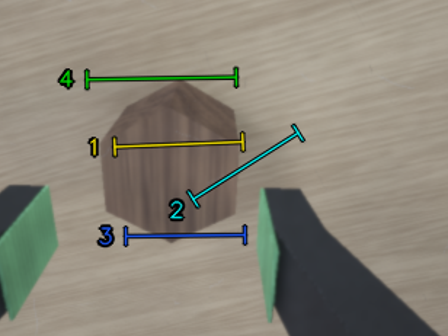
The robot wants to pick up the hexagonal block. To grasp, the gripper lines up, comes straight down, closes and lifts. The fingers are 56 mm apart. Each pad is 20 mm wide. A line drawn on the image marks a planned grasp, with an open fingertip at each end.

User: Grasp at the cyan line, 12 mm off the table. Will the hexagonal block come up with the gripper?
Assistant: No
